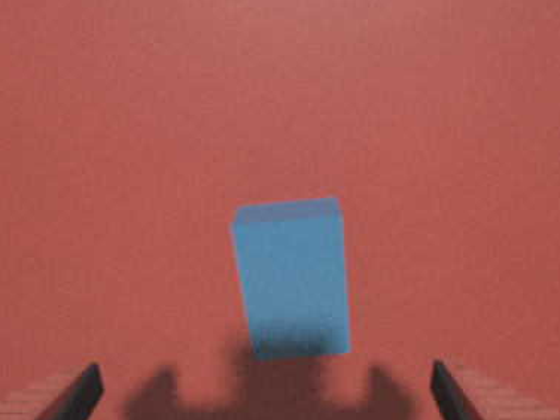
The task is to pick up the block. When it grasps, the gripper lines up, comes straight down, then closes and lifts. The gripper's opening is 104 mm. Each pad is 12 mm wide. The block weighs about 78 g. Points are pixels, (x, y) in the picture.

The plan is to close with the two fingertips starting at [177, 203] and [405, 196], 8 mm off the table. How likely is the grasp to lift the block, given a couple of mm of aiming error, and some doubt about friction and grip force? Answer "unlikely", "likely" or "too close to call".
likely
